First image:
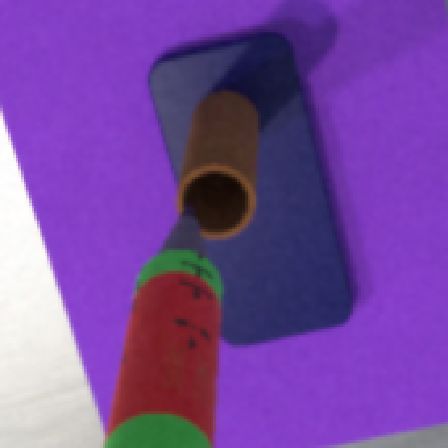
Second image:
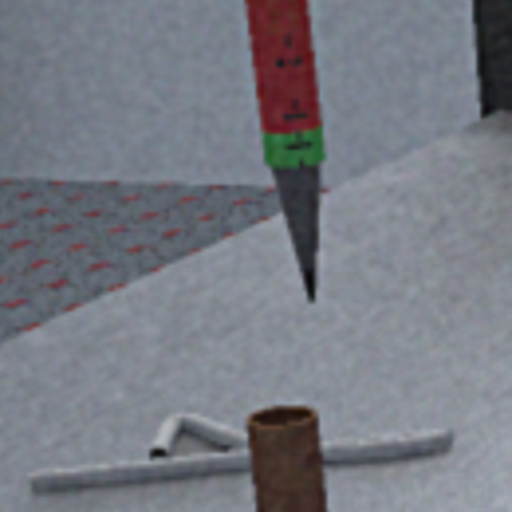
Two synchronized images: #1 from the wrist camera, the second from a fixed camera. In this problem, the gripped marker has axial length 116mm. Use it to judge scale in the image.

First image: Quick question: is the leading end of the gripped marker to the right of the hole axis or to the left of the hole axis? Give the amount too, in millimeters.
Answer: 5.5 mm left

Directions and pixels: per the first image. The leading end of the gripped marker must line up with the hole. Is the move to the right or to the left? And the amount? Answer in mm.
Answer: 5.5 mm right

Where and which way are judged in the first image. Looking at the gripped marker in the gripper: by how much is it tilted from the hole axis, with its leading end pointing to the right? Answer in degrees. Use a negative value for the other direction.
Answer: -1

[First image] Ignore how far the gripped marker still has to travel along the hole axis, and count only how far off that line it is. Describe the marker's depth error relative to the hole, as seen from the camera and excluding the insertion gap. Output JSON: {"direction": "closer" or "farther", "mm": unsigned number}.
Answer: {"direction": "closer", "mm": 11.2}

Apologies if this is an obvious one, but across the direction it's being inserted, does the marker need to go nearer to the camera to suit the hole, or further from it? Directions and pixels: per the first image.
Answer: further

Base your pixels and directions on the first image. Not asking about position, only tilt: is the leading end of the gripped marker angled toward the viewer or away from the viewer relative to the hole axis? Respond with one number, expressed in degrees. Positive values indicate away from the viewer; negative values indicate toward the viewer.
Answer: 0

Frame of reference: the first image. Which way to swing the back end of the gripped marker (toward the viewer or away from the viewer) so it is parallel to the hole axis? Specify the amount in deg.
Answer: 0°
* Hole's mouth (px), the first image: [215, 202]
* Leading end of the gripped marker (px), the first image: [189, 207]
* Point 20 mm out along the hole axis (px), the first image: [210, 239]
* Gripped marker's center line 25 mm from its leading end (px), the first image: [182, 262]
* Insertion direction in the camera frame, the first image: [-0.02, -0.31, 0.95]
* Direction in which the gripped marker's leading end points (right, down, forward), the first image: [-0.04, -0.31, 0.95]
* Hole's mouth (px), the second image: [281, 416]
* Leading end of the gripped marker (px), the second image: [312, 301]
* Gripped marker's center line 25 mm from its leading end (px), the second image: [300, 202]
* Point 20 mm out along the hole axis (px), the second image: [273, 340]
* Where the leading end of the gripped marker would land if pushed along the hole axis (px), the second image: [324, 419]
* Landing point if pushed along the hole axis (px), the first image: [198, 153]

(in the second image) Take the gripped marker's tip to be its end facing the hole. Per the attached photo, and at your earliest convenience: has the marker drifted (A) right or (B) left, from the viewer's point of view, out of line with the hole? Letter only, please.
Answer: A

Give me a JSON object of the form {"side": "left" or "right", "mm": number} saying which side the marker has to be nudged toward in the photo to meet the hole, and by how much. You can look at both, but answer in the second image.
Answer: {"side": "left", "mm": 10.7}
